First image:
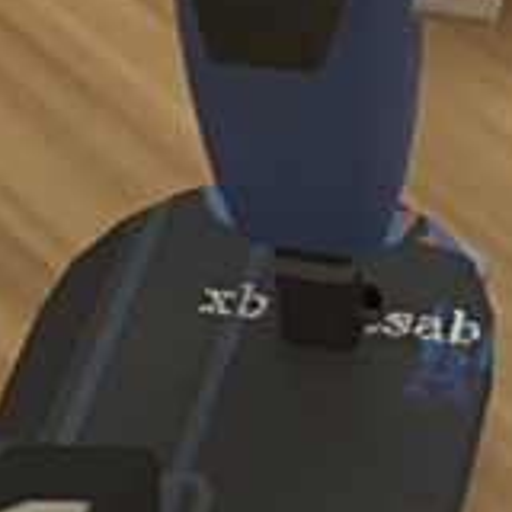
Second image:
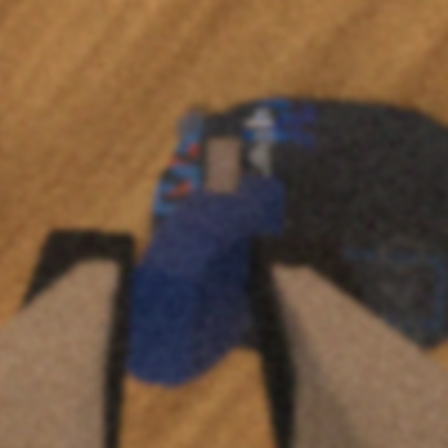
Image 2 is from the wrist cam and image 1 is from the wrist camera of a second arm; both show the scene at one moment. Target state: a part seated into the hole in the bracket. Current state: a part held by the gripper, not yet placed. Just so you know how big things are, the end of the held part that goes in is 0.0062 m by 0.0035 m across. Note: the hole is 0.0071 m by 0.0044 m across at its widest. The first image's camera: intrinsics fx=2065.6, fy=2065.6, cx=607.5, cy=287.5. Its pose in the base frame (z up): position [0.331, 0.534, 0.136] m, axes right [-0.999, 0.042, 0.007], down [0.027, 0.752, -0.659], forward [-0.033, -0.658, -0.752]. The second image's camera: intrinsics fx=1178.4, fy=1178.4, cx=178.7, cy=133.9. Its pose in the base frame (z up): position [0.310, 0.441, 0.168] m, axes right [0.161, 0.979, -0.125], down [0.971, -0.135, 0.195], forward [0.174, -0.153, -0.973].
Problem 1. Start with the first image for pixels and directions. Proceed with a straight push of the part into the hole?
No. Tilt the part's tail end 4 degrees left and 8 degrees toward the camera, pivoting on its leading end. Shift the part 1.4 mm right and 3.5 mm away from the camera. Then slide it straight in.

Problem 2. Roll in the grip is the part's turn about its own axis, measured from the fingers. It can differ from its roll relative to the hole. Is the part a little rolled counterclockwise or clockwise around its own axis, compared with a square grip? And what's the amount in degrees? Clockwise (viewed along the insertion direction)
clockwise, 1 degree

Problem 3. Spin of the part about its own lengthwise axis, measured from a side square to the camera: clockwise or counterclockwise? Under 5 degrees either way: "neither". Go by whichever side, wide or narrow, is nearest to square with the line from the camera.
clockwise

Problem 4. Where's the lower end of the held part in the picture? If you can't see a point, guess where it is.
(322,334)

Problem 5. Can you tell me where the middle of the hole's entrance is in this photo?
(335,302)

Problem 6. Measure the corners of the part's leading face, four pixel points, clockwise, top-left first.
(290,315), (366,326), (354,354), (277,343)

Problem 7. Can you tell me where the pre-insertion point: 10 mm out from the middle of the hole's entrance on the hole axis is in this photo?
(323,216)

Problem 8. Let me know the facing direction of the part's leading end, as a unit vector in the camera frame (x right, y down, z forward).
[-0.04, 0.77, 0.64]

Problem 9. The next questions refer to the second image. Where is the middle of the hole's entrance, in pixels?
(248,195)

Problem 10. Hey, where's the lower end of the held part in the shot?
(276,198)

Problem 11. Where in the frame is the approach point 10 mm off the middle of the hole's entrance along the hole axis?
(243,214)

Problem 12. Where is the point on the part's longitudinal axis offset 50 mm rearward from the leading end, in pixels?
(171,316)

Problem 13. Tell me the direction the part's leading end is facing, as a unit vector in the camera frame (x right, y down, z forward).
[0.28, -0.18, 0.94]

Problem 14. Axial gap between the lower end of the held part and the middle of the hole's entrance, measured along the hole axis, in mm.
0.4 mm

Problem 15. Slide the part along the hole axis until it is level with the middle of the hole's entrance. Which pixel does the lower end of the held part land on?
(276,197)

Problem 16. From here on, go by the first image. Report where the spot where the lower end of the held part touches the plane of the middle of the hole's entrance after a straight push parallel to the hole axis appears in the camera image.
(322,338)

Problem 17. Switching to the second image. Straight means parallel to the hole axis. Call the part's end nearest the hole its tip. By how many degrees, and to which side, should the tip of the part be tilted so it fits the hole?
9° to the left
